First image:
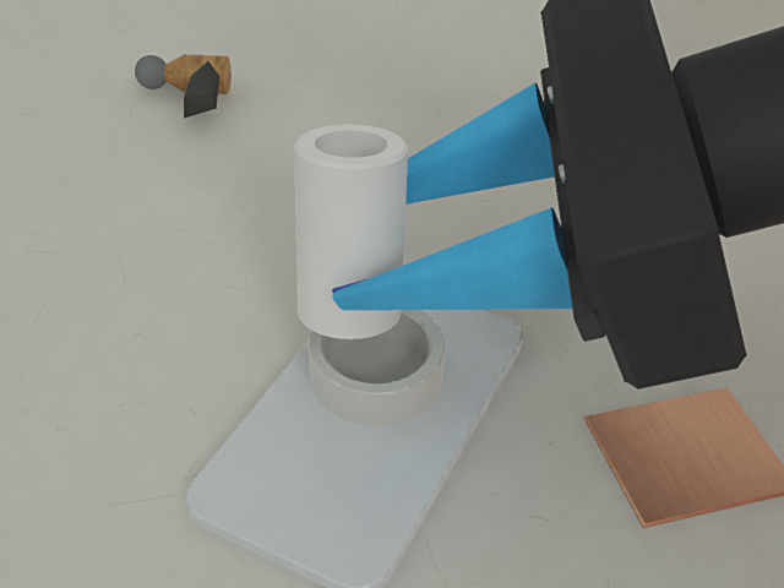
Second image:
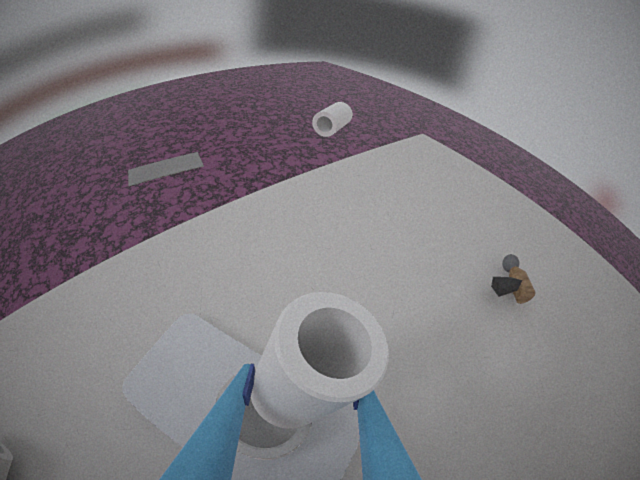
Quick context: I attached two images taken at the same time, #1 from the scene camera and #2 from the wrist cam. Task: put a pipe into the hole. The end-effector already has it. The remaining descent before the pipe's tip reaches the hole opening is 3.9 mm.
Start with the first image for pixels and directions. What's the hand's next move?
Tilt the pipe's tail end 11° to the near side, pivoting on its tip. Move the pipe 8.6 mm right and 10.7 mm to the near side. Then guide it straight in.
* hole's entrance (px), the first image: [376, 342]
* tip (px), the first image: [349, 310]
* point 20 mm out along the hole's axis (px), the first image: [377, 295]
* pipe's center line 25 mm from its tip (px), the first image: [350, 241]
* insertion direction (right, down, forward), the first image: [-0.02, 0.74, 0.67]
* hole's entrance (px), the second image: [263, 411]
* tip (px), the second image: [288, 391]
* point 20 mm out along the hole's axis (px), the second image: [260, 400]
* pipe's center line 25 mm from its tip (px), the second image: [303, 375]
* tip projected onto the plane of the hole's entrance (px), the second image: [288, 394]
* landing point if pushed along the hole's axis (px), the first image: [349, 319]
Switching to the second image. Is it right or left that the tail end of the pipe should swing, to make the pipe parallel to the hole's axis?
left
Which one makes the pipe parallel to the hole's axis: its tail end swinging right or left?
left
